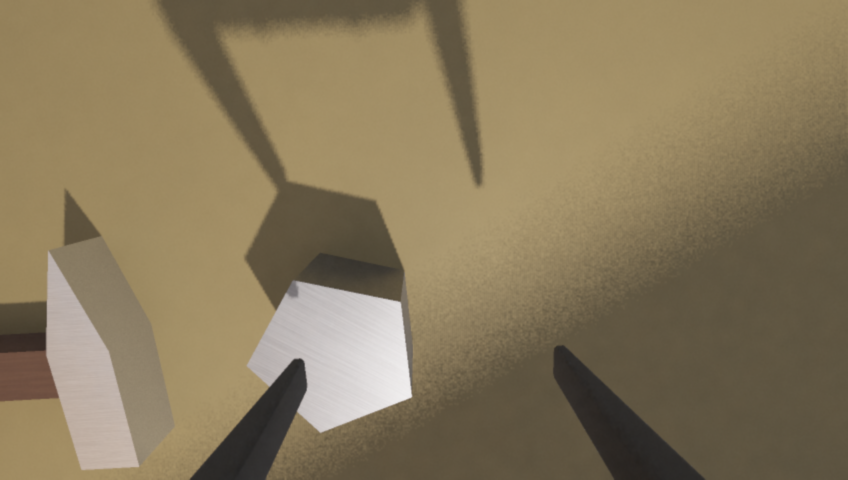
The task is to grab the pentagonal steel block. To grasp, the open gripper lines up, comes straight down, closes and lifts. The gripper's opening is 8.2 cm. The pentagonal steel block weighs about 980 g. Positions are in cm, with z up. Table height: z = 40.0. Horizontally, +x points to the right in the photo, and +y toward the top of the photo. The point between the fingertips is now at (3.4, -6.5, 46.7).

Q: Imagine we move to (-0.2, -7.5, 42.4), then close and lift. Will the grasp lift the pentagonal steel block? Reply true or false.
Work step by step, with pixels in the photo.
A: Open fingertips: (254, 339) and (438, 330)
Their height above the table: 2.4 cm
Way in: clear.
The fingers overlap it by 1.7 cm from their tips.
Width at the pads: 6.4 cm
Once gripped, the pads press on it head-on.
Weight: about 980 g
Center of mass: (344, 333), 0.3 cm horizontally from the middle of where it's gripped
The pads can hold that.
Answer: true

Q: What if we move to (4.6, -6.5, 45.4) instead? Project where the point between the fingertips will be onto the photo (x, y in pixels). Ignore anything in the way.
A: (461, 347)

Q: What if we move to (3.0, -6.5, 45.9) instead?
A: (419, 354)
